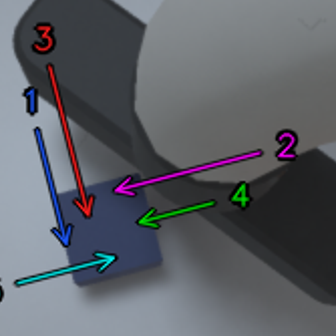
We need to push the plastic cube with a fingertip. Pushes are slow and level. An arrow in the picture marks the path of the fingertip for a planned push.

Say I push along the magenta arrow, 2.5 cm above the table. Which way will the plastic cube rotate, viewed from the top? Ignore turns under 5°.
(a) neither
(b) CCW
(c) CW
b
